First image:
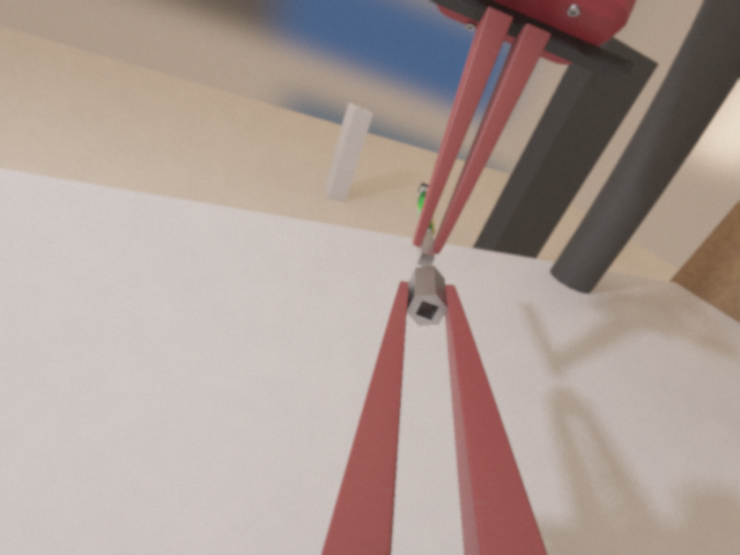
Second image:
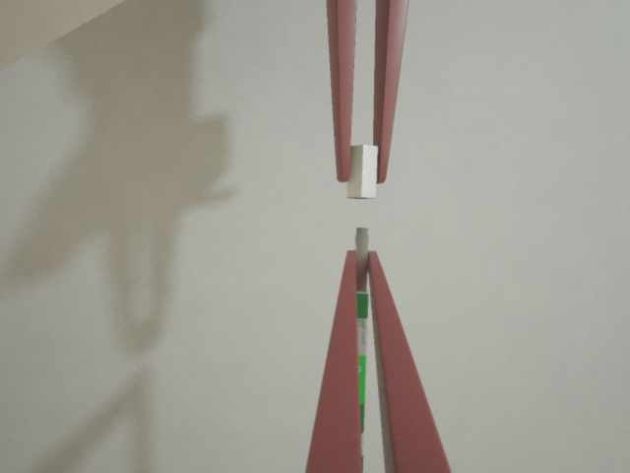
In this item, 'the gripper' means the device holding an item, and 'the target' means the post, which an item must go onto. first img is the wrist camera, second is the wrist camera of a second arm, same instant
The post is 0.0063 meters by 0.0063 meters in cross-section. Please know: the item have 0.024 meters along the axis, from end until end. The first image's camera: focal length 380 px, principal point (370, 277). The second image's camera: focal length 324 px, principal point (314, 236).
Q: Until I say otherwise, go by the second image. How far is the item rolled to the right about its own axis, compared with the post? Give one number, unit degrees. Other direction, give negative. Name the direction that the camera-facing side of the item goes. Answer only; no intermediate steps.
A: 0

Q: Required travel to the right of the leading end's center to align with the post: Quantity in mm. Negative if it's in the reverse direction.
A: 1.2

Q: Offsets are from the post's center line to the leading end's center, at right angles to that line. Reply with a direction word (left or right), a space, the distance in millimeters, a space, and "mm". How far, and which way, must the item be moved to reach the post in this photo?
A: right 1.2 mm

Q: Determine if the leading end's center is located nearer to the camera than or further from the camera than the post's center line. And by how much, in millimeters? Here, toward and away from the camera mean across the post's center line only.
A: Further, 2.1 mm

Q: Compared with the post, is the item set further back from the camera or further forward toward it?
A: Further back

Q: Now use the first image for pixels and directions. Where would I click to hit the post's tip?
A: (425, 260)

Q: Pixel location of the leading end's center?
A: (426, 279)

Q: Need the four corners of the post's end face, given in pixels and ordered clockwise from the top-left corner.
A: (422, 252), (435, 257), (429, 269), (416, 264)

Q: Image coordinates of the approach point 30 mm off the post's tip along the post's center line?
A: (426, 295)

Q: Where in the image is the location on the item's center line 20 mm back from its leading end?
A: (426, 305)

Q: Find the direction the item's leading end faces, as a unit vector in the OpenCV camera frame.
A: [0.12, -0.47, 0.87]

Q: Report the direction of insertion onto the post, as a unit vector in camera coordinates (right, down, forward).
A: [0.12, -0.47, 0.87]

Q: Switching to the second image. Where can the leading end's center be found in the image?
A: (360, 198)

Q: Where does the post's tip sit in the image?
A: (362, 227)

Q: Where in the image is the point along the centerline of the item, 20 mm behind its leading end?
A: (362, 155)

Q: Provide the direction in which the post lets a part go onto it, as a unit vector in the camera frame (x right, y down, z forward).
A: [-0.02, 1.00, 0.07]

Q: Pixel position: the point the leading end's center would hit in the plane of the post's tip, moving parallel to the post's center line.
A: (359, 227)

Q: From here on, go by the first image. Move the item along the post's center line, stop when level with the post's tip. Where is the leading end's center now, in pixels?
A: (426, 265)
